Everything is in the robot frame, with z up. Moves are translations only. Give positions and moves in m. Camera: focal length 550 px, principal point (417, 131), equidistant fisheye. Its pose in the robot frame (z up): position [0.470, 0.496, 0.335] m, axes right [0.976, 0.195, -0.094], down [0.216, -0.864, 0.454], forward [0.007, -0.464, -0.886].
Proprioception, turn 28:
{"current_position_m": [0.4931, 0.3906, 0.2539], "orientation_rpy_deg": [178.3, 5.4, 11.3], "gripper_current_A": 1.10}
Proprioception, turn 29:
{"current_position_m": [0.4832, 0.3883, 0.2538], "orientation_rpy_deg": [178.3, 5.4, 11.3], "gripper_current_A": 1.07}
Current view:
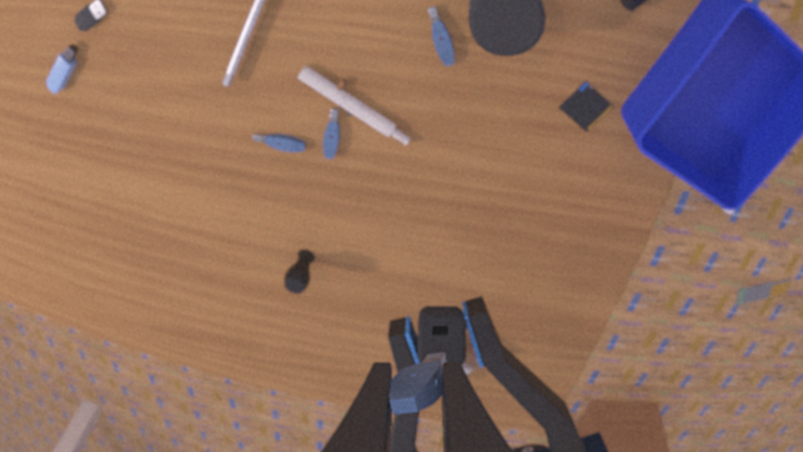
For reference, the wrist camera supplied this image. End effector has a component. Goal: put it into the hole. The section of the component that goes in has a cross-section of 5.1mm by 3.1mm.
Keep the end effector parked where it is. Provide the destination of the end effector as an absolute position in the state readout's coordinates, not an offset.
[0.4832, 0.3883, 0.2538]
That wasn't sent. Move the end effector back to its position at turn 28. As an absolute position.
[0.4931, 0.3906, 0.2539]
